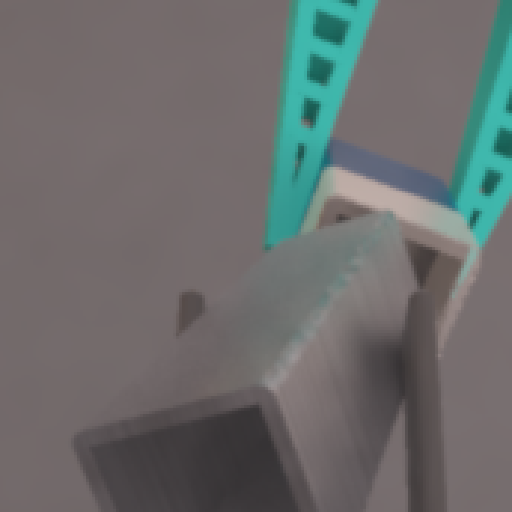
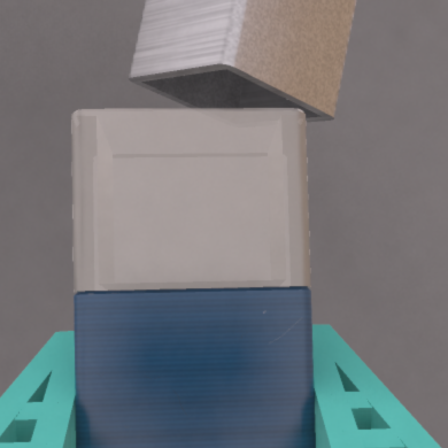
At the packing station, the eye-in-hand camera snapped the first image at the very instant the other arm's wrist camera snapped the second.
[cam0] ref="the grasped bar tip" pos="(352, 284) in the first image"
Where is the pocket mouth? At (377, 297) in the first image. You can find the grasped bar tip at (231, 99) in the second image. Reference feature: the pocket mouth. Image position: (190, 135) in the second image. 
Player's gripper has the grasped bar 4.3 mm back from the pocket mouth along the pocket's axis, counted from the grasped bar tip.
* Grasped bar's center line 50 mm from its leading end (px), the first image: (279, 396)
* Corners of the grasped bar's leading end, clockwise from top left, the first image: (273, 242), (392, 207), (431, 327), (313, 358)
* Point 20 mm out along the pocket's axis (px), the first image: (386, 344)
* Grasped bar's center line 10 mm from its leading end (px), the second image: (246, 25)
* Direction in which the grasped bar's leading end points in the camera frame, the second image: [-0.19, 0.98, -0.10]
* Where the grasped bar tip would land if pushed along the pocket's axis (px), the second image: (232, 131)
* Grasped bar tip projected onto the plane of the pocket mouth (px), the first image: (351, 276)

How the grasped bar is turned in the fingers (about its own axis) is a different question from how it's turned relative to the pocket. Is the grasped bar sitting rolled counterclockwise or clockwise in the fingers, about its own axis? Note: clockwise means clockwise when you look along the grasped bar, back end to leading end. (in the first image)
Counterclockwise

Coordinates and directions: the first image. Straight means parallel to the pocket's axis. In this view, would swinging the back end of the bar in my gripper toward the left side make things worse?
Yes

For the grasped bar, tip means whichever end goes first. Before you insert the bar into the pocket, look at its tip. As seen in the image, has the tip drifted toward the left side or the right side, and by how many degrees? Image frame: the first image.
The right side, 11 degrees

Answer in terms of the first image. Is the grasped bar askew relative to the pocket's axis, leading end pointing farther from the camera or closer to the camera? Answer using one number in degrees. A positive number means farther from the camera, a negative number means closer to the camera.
6

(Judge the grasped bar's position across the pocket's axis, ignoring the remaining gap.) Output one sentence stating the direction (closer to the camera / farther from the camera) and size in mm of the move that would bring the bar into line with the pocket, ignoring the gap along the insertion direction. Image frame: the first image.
Move it 4.3 mm farther from the camera.

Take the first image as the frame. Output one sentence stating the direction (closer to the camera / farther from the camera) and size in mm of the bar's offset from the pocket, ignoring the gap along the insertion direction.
The bar is 4.3 mm closer to the camera.

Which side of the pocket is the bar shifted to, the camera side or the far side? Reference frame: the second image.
The camera side, 1.8 mm.

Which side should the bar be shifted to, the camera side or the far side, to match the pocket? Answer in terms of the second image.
The far side, 1.8 mm.
